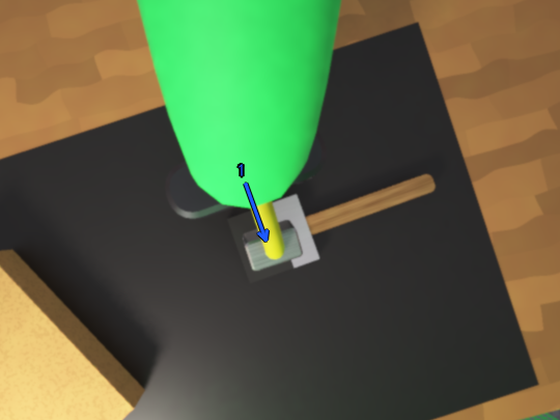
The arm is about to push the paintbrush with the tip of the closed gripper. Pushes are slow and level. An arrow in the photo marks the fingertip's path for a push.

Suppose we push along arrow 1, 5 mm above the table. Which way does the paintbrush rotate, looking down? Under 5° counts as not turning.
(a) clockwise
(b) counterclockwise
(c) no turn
b
